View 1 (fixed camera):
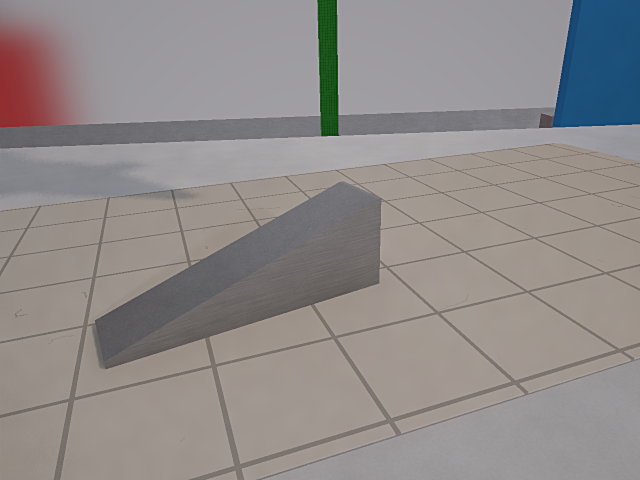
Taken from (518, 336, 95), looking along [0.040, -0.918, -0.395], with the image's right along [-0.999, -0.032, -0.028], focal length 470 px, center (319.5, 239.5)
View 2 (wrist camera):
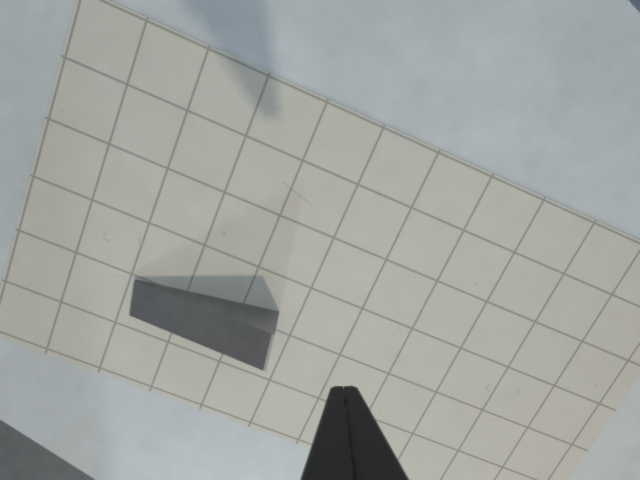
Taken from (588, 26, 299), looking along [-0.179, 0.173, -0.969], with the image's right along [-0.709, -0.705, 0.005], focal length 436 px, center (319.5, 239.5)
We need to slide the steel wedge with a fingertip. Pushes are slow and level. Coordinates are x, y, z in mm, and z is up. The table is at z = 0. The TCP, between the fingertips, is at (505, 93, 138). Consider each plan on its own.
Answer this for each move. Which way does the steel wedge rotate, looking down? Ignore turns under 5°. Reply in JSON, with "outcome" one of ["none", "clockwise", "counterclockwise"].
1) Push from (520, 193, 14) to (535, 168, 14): {"outcome": "counterclockwise"}
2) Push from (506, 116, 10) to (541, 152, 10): {"outcome": "none"}
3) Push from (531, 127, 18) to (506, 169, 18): {"outcome": "clockwise"}
